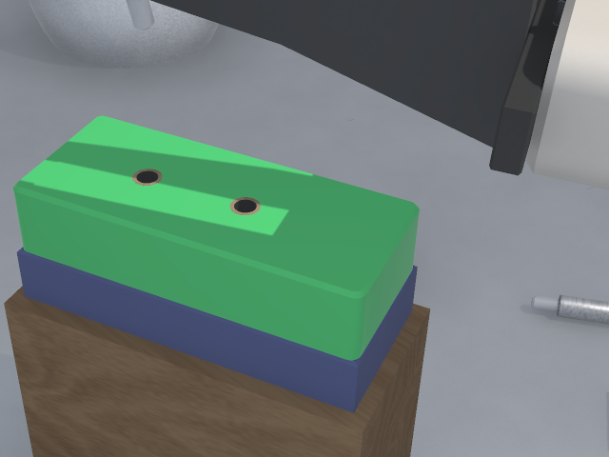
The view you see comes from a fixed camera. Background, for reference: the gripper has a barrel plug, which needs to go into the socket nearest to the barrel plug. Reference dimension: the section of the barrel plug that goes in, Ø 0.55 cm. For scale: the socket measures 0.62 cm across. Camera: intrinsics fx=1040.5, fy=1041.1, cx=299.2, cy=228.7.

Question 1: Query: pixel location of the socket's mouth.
(147, 177)
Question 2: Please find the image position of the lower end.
(144, 25)
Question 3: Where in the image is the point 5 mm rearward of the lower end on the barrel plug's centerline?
(140, 9)
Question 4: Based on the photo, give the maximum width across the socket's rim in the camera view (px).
22
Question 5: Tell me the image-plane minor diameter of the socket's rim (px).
12
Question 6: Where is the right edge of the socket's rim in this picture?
(158, 176)
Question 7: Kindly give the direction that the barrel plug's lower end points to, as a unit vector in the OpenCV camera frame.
[0.14, 0.68, 0.72]
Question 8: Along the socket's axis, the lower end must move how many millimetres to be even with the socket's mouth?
44.9 mm
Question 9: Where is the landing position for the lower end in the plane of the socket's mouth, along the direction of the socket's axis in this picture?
(154, 170)
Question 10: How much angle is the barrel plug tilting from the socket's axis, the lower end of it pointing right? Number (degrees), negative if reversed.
+11
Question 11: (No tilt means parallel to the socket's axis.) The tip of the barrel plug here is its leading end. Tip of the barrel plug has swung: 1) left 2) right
2
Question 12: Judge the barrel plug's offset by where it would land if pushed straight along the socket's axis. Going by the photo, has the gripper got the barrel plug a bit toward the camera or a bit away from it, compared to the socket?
A bit away from the camera, 3.0 mm.
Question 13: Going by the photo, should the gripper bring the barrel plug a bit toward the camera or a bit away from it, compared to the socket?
A bit toward the camera, 3.0 mm.
